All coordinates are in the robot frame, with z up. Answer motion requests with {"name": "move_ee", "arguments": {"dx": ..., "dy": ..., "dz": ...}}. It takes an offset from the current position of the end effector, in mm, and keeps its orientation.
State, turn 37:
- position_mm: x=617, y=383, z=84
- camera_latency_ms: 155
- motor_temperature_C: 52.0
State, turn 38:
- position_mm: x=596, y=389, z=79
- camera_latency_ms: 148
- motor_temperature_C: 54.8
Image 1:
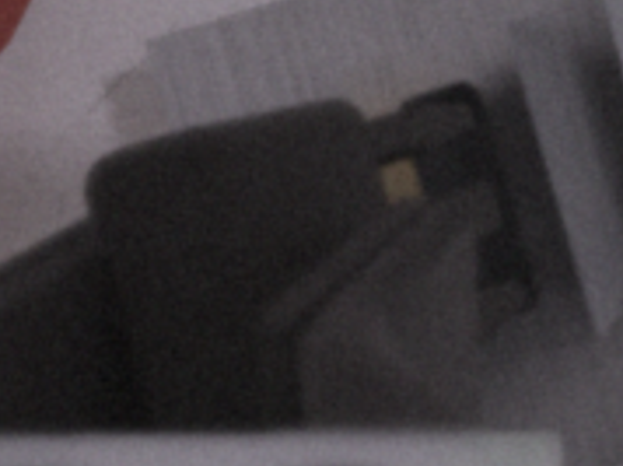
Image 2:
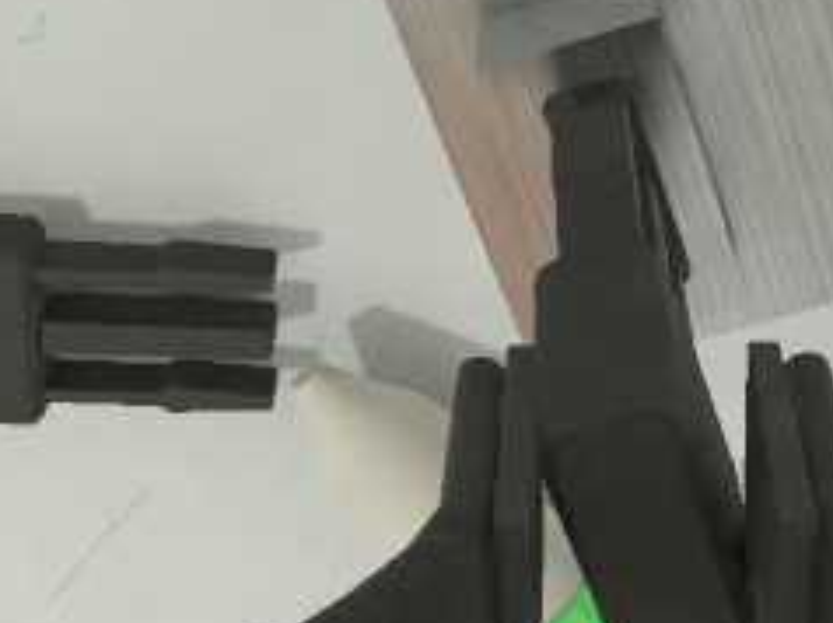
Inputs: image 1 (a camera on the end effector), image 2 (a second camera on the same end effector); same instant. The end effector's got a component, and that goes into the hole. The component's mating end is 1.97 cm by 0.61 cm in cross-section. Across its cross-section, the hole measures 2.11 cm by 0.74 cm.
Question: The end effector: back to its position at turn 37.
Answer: {"name": "move_ee", "arguments": {"dx": 21, "dy": -6, "dz": 5}}
